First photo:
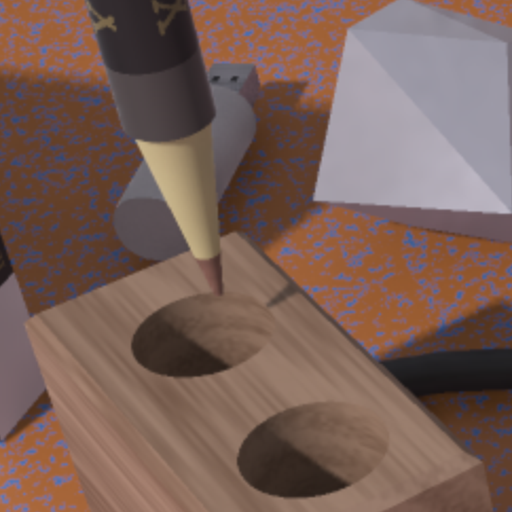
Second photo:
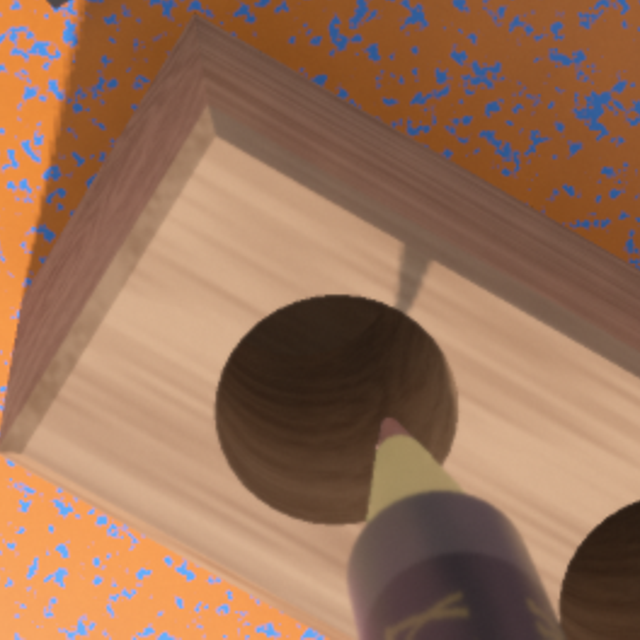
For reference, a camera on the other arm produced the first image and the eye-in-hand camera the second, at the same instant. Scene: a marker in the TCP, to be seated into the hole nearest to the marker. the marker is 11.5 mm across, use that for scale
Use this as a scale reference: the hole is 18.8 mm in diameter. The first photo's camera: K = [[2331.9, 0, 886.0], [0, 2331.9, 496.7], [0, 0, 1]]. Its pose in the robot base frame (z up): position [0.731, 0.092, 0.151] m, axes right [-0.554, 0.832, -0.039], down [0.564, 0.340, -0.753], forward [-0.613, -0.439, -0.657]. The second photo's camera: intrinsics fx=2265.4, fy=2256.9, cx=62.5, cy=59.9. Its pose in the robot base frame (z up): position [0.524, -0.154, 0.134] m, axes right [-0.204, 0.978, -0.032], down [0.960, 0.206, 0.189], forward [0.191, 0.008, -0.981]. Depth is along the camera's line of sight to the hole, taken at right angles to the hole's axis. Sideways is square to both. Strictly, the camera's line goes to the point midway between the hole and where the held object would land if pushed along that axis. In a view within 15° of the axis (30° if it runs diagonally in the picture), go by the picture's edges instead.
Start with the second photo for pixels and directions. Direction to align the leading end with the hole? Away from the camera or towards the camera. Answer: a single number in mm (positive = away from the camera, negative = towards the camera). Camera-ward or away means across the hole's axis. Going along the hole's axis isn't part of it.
0.3
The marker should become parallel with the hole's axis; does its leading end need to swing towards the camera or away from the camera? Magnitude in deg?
0°
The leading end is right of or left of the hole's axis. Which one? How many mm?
Right, 3.5 mm
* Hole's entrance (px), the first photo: [203, 333]
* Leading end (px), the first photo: [218, 293]
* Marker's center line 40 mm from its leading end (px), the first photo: [143, 23]
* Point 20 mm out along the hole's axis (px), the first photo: [167, 207]
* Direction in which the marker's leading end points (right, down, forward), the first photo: [0.04, 0.75, 0.66]
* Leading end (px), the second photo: [389, 424]
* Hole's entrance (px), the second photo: [336, 411]
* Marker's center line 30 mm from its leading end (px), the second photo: [445, 596]
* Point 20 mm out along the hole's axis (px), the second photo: [361, 510]
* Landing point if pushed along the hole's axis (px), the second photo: [379, 395]
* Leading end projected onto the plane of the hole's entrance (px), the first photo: [229, 333]
